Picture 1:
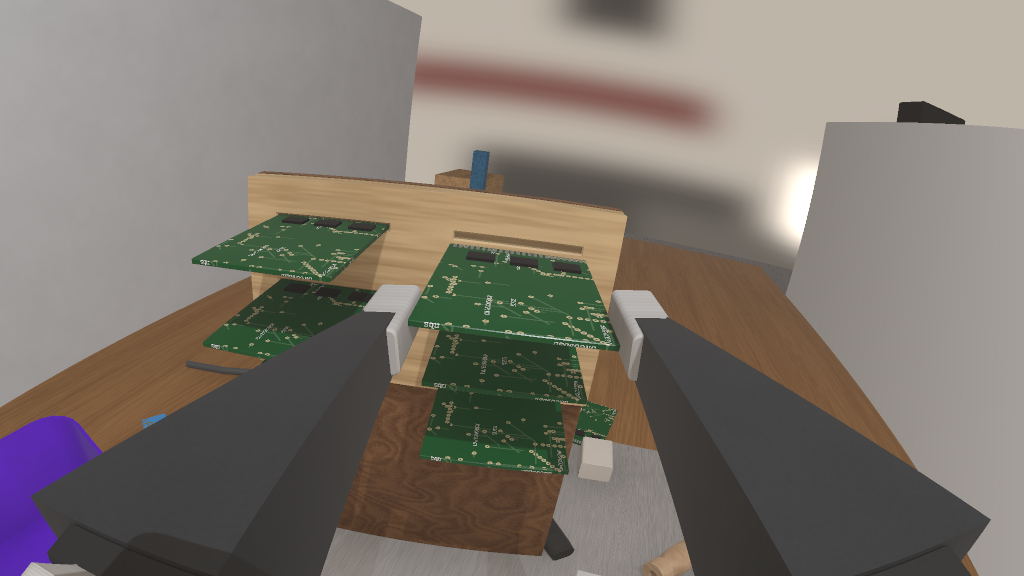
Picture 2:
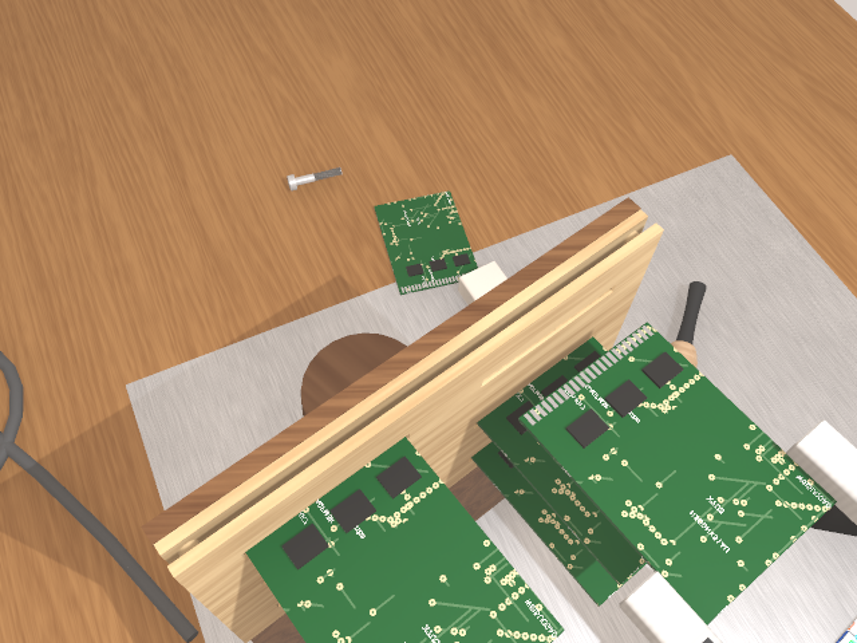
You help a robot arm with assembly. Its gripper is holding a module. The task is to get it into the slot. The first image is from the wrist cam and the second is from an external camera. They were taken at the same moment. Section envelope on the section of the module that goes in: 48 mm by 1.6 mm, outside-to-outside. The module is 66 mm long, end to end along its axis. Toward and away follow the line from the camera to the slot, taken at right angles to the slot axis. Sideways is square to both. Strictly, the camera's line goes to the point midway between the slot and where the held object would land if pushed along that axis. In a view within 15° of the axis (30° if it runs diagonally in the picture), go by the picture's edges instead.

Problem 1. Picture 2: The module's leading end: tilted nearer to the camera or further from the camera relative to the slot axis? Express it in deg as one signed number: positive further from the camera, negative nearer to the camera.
0.3
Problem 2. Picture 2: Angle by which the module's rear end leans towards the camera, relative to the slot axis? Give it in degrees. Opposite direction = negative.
0.3
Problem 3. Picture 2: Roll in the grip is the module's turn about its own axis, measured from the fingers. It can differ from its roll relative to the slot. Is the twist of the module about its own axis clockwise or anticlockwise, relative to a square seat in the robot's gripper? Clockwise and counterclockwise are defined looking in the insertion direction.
Clockwise
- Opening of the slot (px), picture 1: [518, 243]
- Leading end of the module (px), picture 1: [517, 253]
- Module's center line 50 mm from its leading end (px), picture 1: [515, 309]
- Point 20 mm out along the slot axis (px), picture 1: [518, 258]
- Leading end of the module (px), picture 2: [584, 369]
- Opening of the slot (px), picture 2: [550, 334]
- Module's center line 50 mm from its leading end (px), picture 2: [724, 511]
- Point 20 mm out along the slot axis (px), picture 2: [601, 385]
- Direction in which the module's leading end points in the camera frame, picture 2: [-0.61, -0.68, 0.40]
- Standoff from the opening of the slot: 0.0137 m
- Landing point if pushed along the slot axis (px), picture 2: [550, 334]
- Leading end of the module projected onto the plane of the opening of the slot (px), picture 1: [517, 243]
